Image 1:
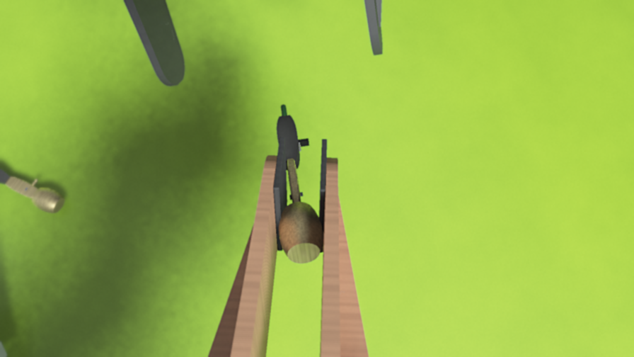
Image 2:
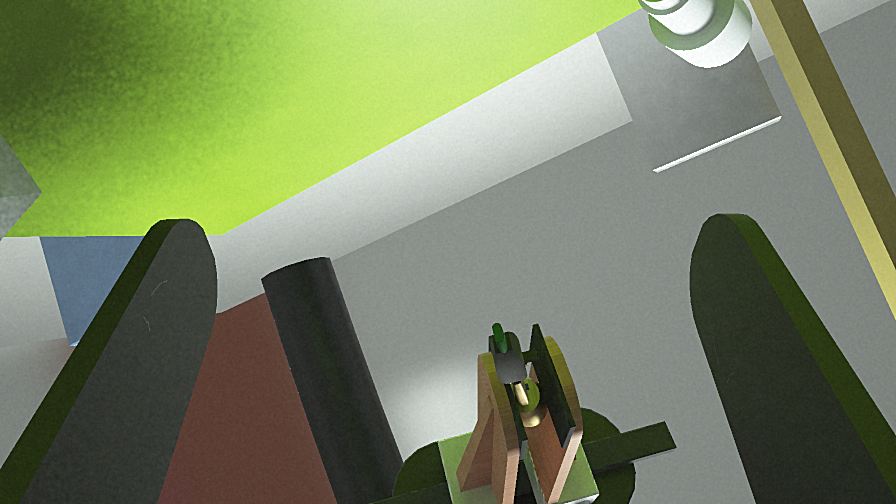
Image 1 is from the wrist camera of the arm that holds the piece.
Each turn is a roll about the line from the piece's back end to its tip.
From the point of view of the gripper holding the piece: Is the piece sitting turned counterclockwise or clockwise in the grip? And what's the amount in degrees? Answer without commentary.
counterclockwise, 5°

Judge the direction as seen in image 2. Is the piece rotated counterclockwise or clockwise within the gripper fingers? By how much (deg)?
clockwise, 5°

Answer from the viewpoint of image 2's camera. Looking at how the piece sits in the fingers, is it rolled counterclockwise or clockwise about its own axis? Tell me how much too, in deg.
clockwise, 5°
